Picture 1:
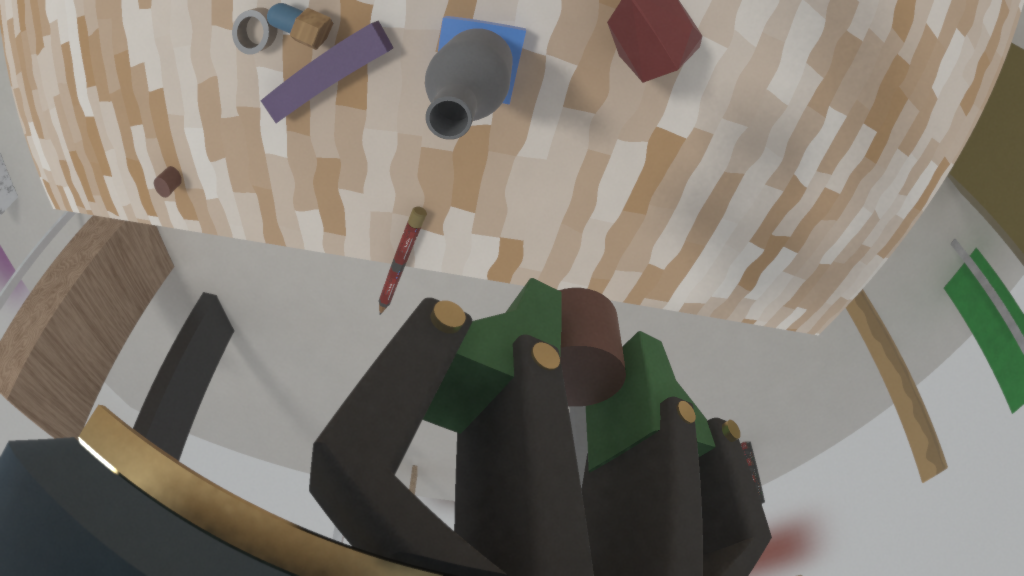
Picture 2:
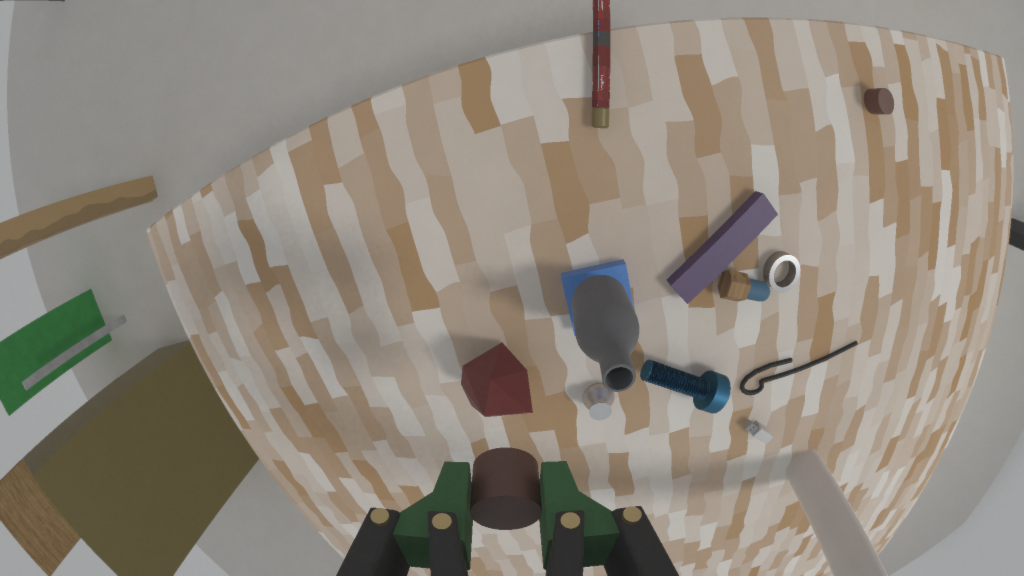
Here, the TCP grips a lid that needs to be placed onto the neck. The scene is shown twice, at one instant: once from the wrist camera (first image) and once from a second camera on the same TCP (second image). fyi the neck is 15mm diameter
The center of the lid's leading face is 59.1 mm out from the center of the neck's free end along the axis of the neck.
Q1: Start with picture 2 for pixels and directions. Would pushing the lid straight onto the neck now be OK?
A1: Not yet. Swing the lid's tail end 6° to the left and 5° toward the viewer, pivoting on its leading end. Move the lid 0.0419 m to the right and 0.0111 m away from the viewer. Then guide it straight on.
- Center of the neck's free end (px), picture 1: [448, 118]
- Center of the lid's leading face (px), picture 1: [574, 320]
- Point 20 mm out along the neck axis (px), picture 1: [436, 145]
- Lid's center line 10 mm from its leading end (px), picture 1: [575, 352]
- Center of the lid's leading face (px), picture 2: [505, 466]
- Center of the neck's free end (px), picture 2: [619, 378]
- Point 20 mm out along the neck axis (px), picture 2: [625, 407]
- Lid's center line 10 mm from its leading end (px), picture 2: [505, 493]
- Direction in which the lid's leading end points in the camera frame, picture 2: [-0.03, -0.44, 0.90]
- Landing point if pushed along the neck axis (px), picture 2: [521, 363]
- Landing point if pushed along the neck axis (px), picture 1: [558, 185]
